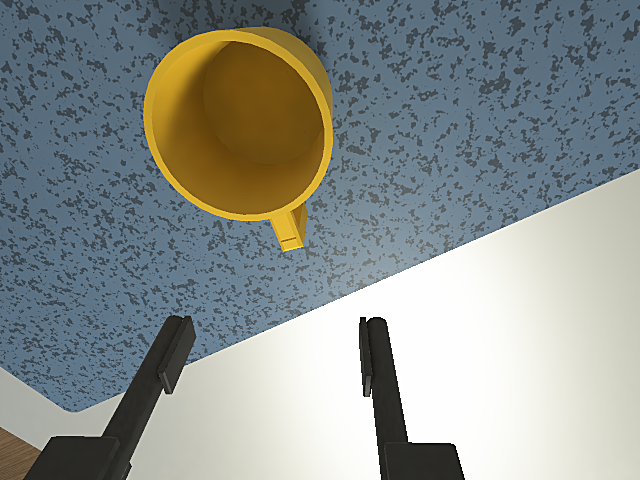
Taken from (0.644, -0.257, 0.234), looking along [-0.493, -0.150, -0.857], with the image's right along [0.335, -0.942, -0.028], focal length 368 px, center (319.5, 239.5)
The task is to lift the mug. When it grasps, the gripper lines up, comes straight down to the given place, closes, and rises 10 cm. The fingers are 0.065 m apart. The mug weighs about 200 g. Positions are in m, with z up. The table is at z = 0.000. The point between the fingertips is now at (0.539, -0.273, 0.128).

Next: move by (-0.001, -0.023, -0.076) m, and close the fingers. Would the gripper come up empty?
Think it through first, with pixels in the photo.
Open fingertips: (273, 245) and (385, 245)
Their height above the table: 0.052 m
Way in: clear.
The fingers overlap it by 0.012 m from their tips.
They only catch its edge, so the first finger pushes it aside.
Answer: Yes.
